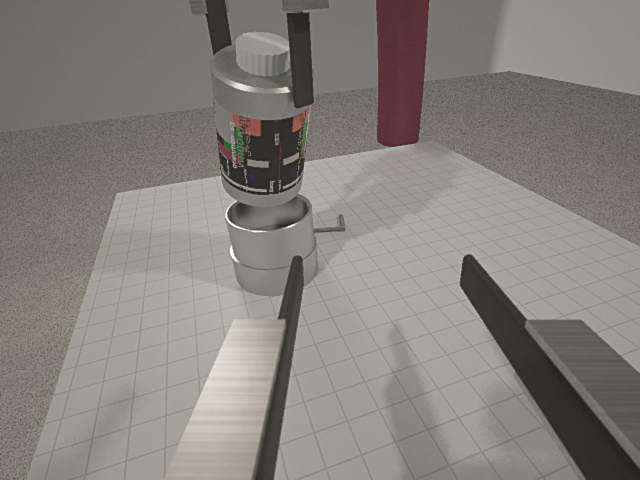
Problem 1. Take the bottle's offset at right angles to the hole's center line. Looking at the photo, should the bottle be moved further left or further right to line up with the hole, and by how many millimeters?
Further right, 1.9 mm
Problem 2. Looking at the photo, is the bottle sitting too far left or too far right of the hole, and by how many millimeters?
Too far left, 1.9 mm
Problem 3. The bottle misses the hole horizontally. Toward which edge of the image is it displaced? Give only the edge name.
left
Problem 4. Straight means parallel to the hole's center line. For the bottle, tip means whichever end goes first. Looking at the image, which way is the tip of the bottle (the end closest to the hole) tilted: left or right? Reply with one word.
left
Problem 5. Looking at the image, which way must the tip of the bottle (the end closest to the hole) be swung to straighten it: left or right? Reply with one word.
right
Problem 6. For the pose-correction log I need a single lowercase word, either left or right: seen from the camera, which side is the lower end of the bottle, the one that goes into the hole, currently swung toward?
left
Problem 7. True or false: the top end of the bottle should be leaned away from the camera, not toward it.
True
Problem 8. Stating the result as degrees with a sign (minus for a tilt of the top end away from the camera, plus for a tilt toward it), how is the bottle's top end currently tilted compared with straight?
+18°
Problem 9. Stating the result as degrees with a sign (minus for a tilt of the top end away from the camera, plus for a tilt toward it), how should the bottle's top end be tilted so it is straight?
-18°
